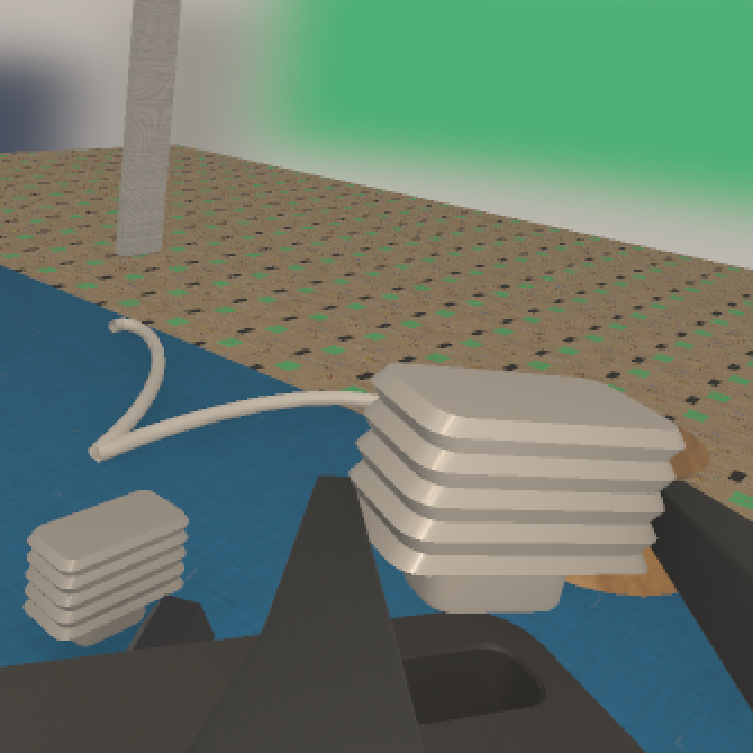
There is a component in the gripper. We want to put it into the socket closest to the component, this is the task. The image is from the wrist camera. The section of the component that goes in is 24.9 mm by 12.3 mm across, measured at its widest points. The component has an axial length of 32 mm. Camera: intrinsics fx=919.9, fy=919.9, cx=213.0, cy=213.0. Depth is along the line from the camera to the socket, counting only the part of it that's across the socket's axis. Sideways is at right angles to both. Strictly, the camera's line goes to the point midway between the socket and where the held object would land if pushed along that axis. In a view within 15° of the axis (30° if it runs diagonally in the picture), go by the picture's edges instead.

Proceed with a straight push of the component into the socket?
No. Swing the component's rear end 5° left and 3° toward the camera, pivoting on its lower end. Move the component 1.1 mm left and 9.9 mm toward the camera. Then slide it straight in.
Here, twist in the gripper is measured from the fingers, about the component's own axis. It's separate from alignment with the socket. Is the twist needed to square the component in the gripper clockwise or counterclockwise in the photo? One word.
clockwise
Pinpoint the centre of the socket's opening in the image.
(456, 680)
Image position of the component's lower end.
(478, 589)
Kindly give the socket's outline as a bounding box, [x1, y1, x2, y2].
[371, 646, 542, 719]
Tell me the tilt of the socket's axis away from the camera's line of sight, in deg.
54°
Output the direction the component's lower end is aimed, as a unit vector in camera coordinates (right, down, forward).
[-0.19, 0.97, 0.17]
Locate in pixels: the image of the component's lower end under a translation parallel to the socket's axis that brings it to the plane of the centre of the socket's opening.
(469, 643)
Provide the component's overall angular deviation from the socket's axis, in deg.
6°
